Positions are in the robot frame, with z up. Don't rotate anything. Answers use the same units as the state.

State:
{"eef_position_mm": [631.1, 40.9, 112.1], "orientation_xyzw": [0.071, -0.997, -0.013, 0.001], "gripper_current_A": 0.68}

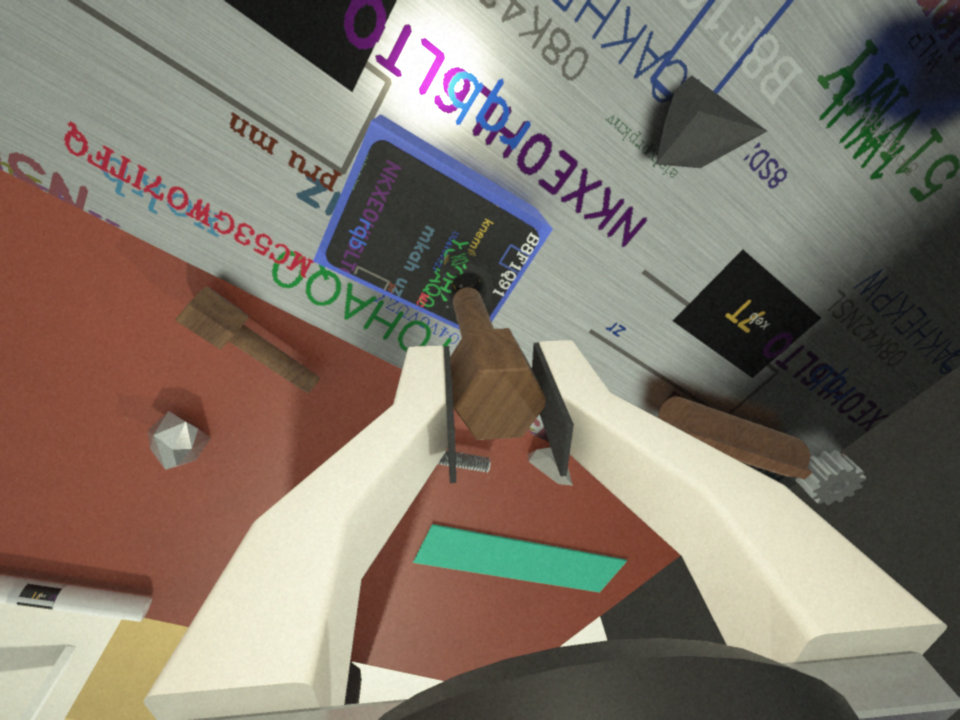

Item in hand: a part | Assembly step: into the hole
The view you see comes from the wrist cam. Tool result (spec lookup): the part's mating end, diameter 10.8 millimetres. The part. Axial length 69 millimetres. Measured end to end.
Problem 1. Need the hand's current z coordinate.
112.1
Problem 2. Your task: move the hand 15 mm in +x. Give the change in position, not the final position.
[15.0, 0.0, 0.0]
